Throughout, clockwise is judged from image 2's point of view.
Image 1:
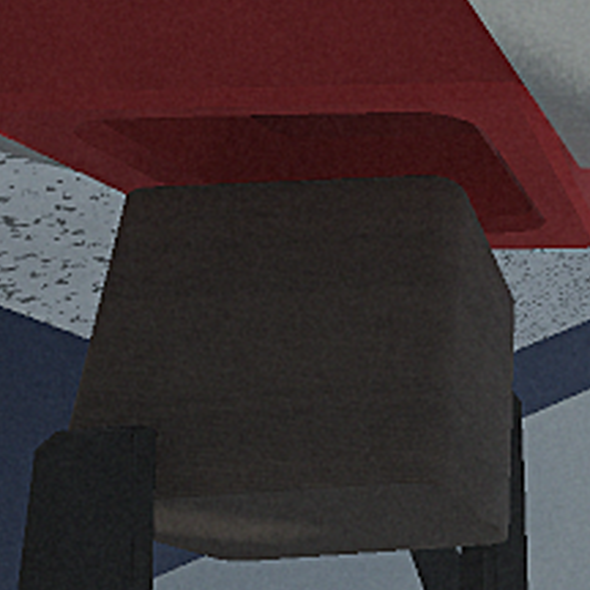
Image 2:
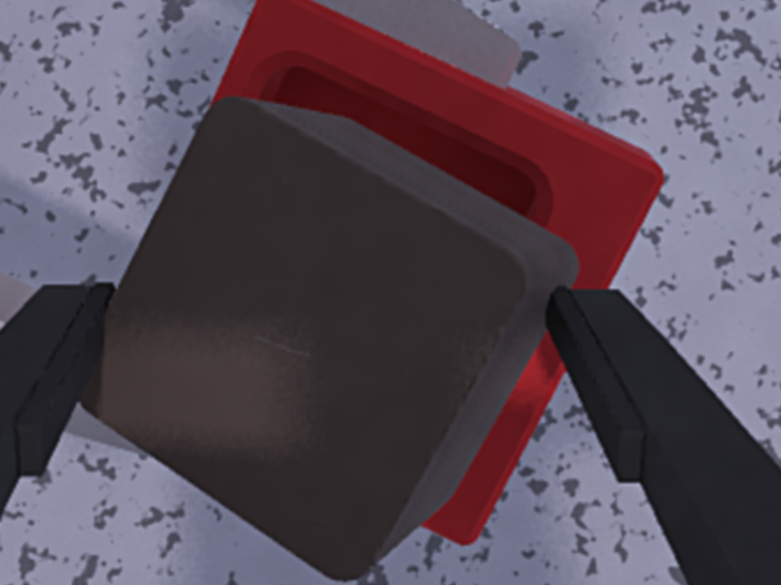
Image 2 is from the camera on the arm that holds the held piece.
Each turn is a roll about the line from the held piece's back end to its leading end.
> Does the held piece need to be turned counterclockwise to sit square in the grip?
yes
